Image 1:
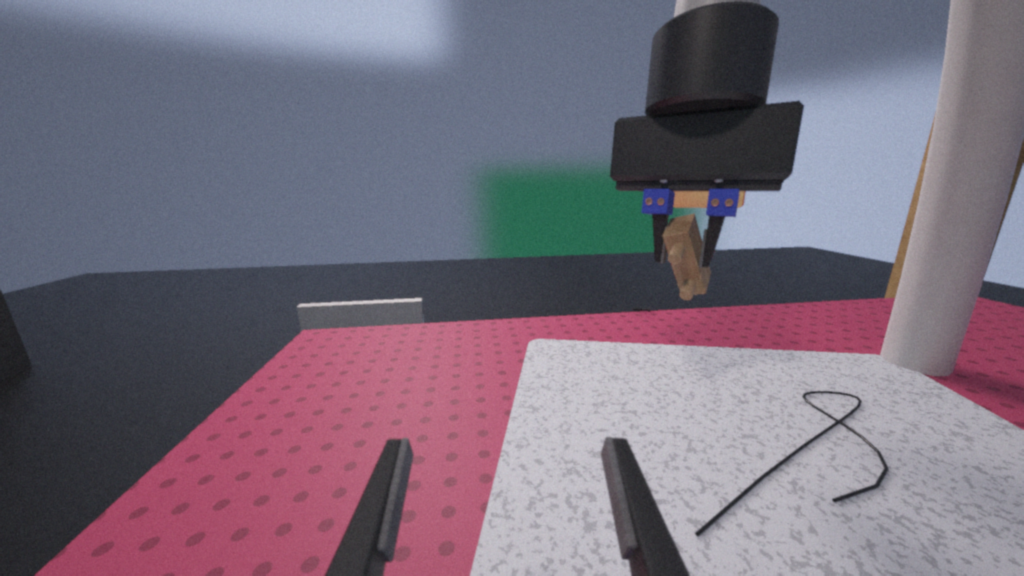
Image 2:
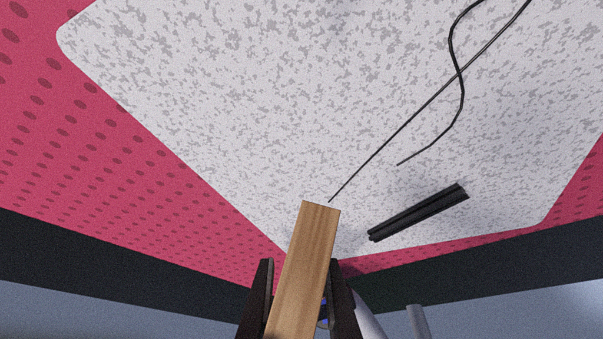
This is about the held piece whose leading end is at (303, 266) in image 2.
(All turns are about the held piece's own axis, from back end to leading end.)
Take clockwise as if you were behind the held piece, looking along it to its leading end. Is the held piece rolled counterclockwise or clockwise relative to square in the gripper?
Clockwise

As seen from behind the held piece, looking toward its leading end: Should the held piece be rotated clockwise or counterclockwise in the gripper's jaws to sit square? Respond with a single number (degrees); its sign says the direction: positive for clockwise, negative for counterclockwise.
-16

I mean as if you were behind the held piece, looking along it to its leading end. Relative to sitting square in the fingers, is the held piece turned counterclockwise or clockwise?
Clockwise
